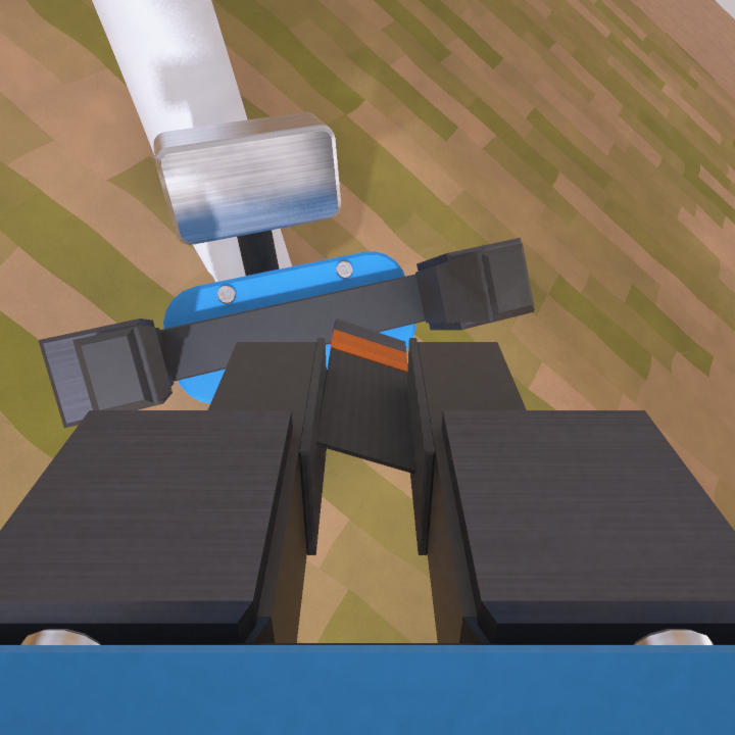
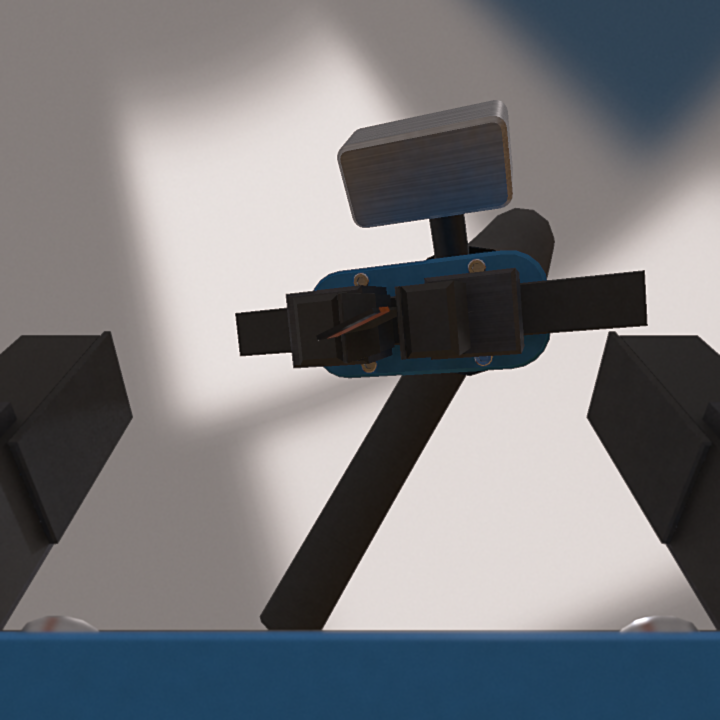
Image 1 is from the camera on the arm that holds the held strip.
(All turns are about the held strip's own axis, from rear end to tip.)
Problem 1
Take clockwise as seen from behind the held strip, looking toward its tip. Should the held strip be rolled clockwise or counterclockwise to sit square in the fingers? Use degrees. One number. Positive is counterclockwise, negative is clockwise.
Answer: 20

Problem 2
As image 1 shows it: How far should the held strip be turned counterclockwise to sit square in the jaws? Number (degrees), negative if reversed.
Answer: 20
